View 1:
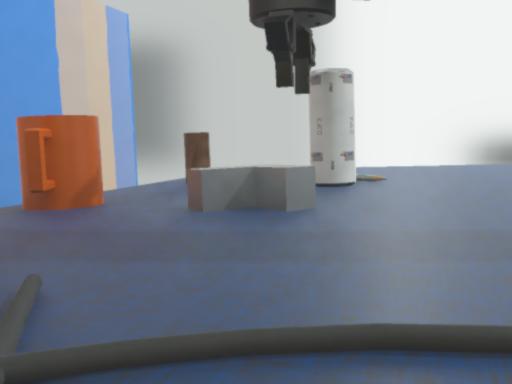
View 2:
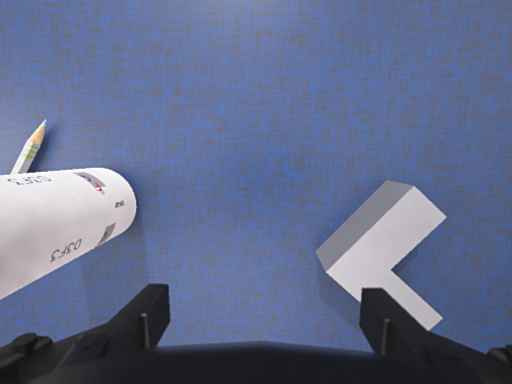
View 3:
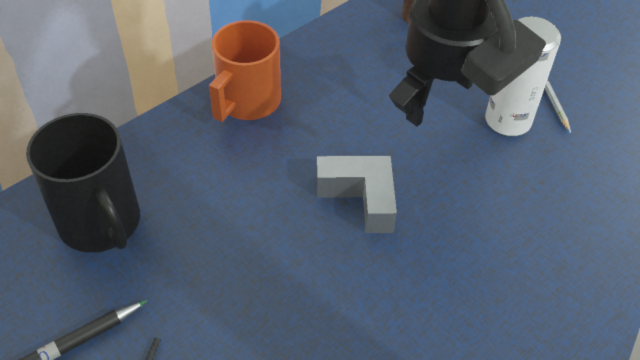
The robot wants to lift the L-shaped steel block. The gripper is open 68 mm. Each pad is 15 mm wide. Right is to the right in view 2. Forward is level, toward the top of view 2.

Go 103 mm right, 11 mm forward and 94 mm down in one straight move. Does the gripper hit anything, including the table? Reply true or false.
true
